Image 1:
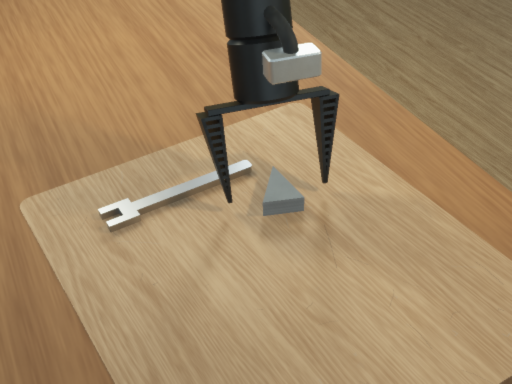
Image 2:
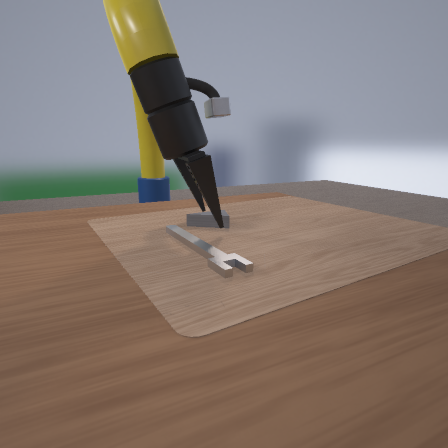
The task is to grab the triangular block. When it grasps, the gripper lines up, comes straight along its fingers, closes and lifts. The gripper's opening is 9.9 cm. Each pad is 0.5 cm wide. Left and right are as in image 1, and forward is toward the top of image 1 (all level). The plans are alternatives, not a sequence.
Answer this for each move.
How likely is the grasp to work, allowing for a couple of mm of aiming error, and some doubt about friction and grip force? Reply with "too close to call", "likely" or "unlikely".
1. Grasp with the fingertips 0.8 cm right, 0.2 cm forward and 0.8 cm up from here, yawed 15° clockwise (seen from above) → unlikely
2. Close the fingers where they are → likely
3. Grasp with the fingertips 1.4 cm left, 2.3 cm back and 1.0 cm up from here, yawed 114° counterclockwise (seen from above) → unlikely
